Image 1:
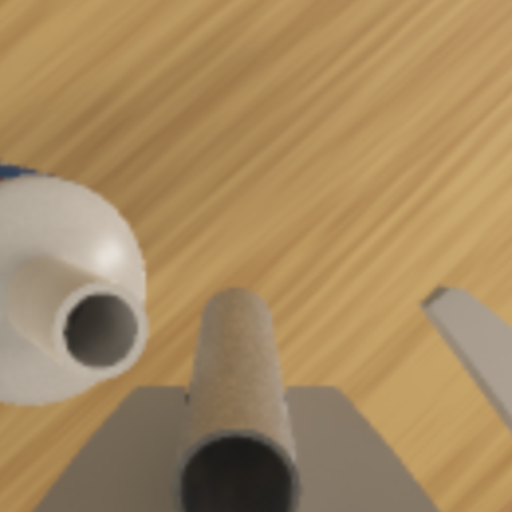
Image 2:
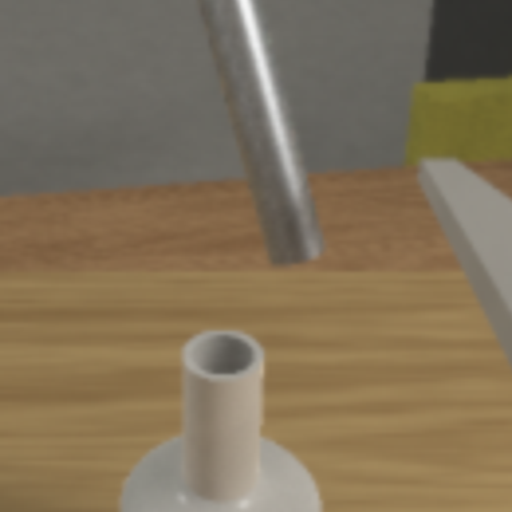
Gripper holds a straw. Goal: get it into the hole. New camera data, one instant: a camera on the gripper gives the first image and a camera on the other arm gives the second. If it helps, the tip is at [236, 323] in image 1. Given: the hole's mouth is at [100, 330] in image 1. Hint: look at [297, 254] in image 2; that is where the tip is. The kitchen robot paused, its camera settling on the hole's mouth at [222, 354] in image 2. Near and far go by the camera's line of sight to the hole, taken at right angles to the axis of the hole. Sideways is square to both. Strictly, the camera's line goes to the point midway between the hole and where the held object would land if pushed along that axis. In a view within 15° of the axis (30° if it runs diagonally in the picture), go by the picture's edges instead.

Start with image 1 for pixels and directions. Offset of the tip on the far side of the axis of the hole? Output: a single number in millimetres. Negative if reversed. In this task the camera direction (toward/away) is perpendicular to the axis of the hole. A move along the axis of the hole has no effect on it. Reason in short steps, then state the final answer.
Image 1: tip at [236, 323], hole at [100, 330]
Image 2: tip at [297, 254], hole at [222, 354]
Let g be the gap along the axis, d the offset away from image 1's camera, and s the offset downward in image 1
s ≈ -10.6 mm
In image 1 it looks 16.4 mm out along the axis: 0.35 g + 0.93 d + 0.06 s = 16.4
In image 2 it looks 17.9 mm out along the axis: 0.79 g - 0.56 d - 0.25 s = 17.9
Solving: g = 25.5 mm, d = 8.7 mm
So: 8.7
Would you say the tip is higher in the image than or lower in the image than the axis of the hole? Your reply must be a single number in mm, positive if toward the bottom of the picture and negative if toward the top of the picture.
-10.6
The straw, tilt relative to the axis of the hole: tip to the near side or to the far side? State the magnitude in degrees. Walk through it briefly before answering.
Tip at [236, 323]
50 mm back along its center line: [236, 384]
If it were straight, that would be at [403, 399]
The difference has a component of 138.0 px to the near side
At about 7.6 px/mm, that's 138.0 / 7.6 = 18.2 mm
Its back end leans asin(18.2 / 50) = 21° that way, so its tip points to the far side
So: far side, 21°
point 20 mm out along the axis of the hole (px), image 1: [142, 355]
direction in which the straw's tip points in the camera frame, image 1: [0.00, -0.19, 0.98]
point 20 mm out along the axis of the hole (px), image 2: [224, 268]
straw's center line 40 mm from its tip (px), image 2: [239, 39]
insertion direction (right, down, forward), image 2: [0.00, 0.89, 0.45]
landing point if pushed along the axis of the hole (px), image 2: [291, 367]
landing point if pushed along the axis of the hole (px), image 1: [175, 295]
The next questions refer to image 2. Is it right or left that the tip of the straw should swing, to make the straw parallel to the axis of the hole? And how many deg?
left, 17°
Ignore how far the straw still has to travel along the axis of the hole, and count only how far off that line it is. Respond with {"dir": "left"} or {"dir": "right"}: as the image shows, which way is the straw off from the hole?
{"dir": "right"}
